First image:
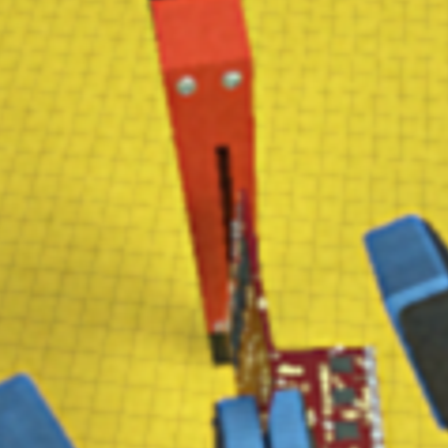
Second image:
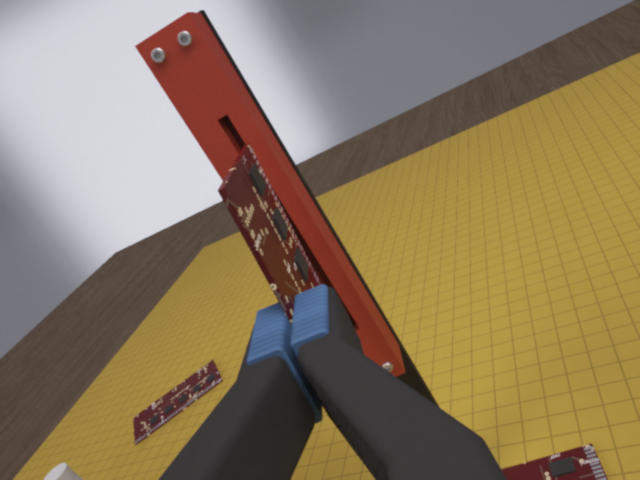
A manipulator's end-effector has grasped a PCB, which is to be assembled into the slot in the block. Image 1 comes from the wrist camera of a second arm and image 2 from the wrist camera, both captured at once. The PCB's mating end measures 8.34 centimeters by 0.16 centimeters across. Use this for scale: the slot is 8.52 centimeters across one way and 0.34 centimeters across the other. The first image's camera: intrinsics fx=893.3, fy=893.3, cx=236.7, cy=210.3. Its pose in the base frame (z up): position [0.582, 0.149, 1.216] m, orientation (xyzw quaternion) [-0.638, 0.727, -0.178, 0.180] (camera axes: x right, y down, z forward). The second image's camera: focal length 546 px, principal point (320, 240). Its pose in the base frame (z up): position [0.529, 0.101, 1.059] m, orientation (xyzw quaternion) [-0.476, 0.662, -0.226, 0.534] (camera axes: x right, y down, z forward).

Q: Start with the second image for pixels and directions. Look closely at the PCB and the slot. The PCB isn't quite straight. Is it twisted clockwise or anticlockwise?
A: clockwise

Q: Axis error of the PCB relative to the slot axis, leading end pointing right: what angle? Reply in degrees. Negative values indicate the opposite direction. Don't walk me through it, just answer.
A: 0

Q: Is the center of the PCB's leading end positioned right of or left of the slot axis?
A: right

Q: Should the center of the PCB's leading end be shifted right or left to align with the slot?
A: left

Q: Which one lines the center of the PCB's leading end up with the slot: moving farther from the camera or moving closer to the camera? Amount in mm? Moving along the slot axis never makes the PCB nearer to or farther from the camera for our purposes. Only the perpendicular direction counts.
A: 7.1 mm closer

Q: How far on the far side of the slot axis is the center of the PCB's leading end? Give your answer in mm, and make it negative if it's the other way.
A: +7.1
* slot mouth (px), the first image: (230, 234)
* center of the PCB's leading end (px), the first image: (234, 268)
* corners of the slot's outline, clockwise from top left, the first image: (214, 146), (230, 144), (241, 297), (230, 299)
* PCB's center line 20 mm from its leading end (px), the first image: (245, 336)
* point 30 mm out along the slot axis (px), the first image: (247, 339)
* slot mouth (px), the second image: (294, 232)
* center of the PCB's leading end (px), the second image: (306, 261)
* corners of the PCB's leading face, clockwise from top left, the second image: (247, 150), (252, 148), (358, 356), (353, 357)
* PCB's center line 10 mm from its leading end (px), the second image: (306, 275)
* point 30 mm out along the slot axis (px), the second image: (289, 272)
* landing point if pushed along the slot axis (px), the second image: (307, 254)
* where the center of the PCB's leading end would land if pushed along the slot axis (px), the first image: (231, 248)

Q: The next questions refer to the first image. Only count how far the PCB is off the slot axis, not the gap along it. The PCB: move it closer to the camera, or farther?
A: Closer

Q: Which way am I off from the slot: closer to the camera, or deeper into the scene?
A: Deeper into the scene.
